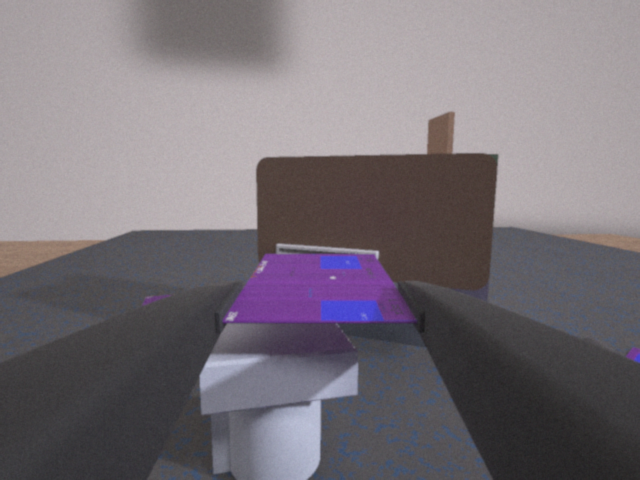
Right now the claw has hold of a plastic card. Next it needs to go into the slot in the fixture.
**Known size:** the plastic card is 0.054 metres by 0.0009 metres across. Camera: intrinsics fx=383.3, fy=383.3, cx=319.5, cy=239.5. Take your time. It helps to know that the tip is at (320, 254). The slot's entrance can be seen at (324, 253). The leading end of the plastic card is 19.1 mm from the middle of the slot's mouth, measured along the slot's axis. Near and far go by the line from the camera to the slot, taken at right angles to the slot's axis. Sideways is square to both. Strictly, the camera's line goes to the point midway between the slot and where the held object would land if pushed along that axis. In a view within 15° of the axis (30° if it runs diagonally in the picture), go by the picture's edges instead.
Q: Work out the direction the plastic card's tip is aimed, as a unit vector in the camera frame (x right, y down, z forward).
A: [0.00, -0.18, 0.98]
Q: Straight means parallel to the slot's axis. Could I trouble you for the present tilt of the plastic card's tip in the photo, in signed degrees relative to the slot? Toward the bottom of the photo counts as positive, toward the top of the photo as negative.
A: -11.3°
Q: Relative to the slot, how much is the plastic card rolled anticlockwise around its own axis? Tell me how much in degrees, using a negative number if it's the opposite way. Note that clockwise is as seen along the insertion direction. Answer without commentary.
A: 0.0
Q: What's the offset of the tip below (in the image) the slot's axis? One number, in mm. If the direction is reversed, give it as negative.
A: -0.3
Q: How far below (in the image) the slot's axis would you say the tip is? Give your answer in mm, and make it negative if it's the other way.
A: -0.3
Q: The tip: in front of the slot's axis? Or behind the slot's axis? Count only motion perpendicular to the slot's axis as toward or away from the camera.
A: in front
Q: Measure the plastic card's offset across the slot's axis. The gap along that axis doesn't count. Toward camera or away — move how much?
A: 6.1 mm away from the camera.
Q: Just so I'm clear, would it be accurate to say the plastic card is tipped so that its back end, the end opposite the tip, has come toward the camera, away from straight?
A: Yes
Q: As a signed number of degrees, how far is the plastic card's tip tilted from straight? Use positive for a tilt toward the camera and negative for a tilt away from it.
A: -18.6°
